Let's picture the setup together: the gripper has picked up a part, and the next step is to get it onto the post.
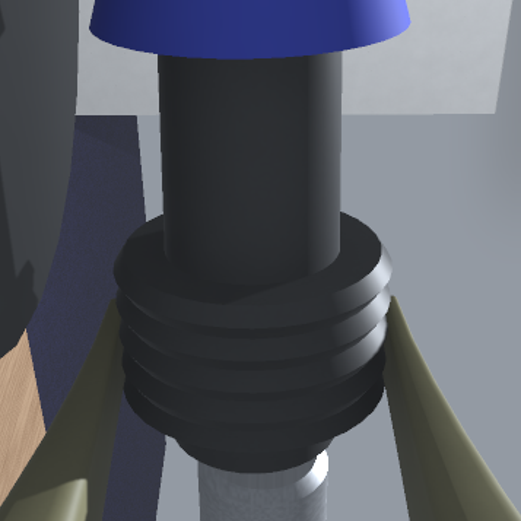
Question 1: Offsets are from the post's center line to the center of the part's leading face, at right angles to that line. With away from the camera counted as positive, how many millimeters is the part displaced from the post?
-1 mm
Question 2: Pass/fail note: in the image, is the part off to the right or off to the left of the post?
Off to the left
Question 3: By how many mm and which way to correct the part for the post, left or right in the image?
1 mm right
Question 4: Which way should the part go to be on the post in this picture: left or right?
right
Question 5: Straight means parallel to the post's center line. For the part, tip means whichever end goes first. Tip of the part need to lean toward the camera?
No
